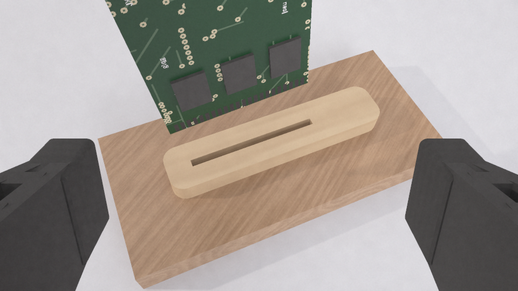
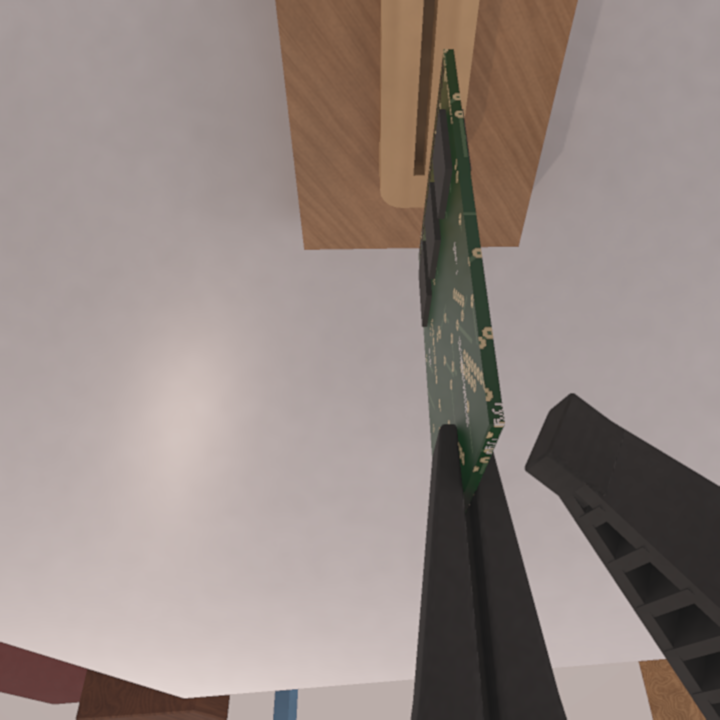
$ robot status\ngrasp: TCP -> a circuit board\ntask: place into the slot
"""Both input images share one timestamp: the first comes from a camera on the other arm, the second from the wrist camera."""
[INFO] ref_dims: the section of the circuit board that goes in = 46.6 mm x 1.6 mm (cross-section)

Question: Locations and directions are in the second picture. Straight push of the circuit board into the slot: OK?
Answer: Not yet. Tilt the circuit board's back end 5.3° toward the camera, pivoting on its leading end. Shift the circuit board 0.8 mm right and 4.8 mm toward the camera. Then slide it straight in.
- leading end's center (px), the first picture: [239, 106]
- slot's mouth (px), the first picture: [253, 141]
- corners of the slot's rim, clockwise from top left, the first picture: [190, 160], [309, 118], [312, 123], [192, 166]
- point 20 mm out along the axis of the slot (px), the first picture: [253, 108]
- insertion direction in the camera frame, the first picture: [-0.01, 0.54, 0.84]
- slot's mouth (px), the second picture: [425, 75]
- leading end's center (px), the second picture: [433, 169]
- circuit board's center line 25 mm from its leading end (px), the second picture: [442, 275]
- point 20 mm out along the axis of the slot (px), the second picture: [433, 133]
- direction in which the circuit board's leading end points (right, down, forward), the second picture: [0.00, -0.85, 0.53]
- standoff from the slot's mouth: 23.8 mm
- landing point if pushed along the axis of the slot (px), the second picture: [424, 98]
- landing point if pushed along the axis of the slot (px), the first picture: [241, 146]

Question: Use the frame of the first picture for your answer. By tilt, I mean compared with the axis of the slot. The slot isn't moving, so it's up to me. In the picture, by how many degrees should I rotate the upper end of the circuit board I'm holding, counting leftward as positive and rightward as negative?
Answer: -5.1°

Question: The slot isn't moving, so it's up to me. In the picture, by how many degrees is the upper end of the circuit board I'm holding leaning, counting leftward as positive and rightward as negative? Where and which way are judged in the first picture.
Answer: 5.1°
